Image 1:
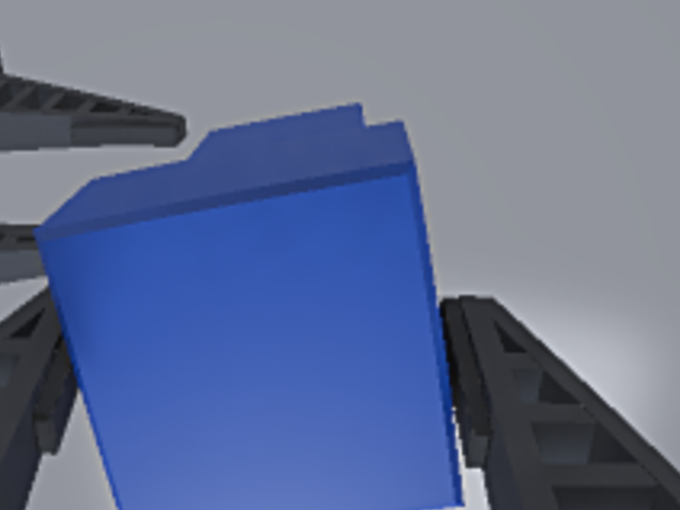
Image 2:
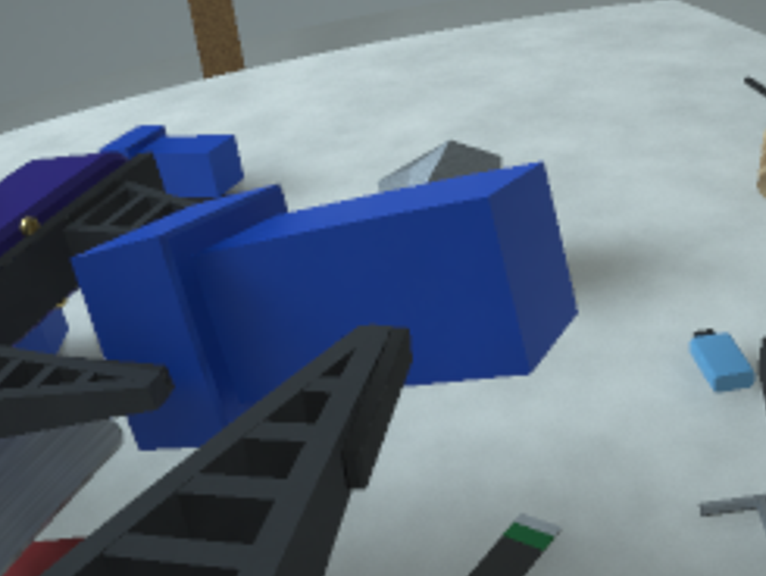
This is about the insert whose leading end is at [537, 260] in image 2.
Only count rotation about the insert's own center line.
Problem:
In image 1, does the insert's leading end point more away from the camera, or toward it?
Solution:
away
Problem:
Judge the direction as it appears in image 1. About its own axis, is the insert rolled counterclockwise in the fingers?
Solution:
yes
